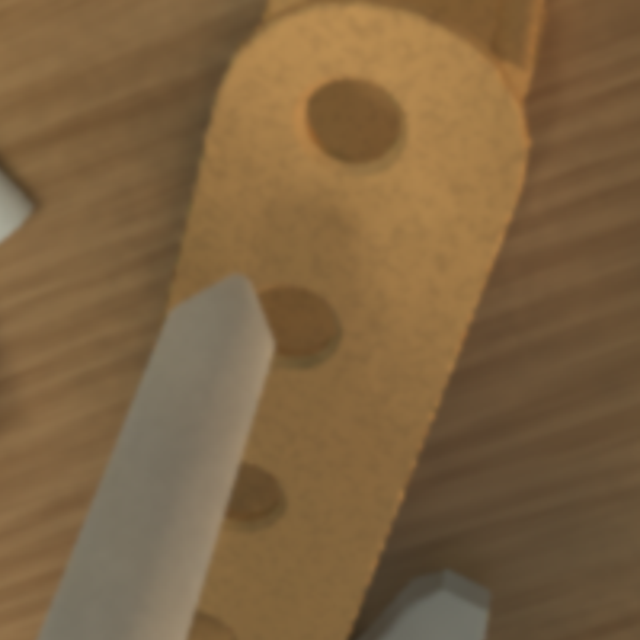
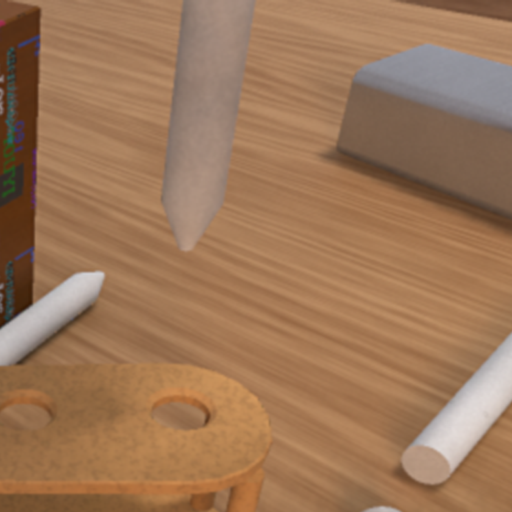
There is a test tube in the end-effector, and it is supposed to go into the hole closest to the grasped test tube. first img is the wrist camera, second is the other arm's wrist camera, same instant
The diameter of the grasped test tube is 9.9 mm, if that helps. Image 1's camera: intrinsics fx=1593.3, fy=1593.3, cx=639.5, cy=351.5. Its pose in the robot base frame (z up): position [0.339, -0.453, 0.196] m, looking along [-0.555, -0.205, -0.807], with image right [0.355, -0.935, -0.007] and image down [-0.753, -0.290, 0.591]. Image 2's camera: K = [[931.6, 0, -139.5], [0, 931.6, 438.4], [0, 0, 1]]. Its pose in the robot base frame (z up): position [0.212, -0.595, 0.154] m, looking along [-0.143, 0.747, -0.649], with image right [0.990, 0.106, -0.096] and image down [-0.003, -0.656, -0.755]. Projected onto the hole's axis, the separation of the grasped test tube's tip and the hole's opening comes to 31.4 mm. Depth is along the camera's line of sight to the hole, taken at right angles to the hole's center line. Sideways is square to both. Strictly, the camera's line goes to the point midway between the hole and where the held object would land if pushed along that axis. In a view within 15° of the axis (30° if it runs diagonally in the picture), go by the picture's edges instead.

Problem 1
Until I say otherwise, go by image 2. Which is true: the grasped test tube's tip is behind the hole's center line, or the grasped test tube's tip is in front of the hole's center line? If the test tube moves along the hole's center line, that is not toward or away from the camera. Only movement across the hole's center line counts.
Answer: Behind
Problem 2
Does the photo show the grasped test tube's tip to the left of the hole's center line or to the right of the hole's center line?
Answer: Left
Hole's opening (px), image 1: (350, 126)
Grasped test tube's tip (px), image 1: (238, 284)
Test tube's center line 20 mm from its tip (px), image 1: (191, 417)
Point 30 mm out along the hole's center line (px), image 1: (302, 275)
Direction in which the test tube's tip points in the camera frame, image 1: [0.00, -0.60, 0.80]
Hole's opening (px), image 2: (181, 408)
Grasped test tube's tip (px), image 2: (185, 247)
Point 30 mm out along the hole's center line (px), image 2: (203, 270)
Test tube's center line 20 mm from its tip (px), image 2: (200, 136)
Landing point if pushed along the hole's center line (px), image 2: (164, 390)
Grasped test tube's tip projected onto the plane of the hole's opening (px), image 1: (297, 128)
